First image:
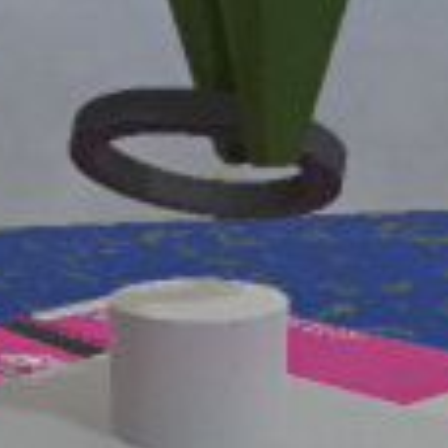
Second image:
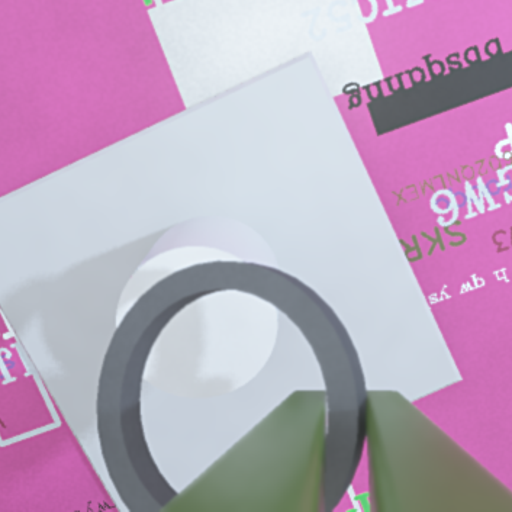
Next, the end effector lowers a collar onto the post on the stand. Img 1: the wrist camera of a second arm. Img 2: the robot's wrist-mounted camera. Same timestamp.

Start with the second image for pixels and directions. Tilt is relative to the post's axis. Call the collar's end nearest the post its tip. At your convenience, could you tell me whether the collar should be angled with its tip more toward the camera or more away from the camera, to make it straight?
Toward

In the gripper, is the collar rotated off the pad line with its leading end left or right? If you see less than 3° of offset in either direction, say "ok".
right

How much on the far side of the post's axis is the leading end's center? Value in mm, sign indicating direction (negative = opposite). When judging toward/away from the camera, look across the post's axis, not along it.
+1

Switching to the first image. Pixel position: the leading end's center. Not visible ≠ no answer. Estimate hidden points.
(201, 175)

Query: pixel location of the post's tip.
(197, 298)

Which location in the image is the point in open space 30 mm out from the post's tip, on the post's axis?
(199, 81)

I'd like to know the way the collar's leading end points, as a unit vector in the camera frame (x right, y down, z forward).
[-0.21, 0.96, -0.18]

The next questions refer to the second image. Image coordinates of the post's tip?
(197, 323)

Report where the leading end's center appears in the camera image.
(234, 401)

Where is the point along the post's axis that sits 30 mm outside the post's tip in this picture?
(158, 433)

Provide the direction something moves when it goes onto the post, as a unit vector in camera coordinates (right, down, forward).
[-0.03, -0.17, 0.98]

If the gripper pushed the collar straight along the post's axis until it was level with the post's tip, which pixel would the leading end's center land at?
(245, 339)

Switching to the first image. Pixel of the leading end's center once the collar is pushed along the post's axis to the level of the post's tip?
(199, 312)

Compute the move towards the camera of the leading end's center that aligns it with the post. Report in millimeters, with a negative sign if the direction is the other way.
-8

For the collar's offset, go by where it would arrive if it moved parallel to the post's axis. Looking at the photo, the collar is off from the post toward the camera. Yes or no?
Yes
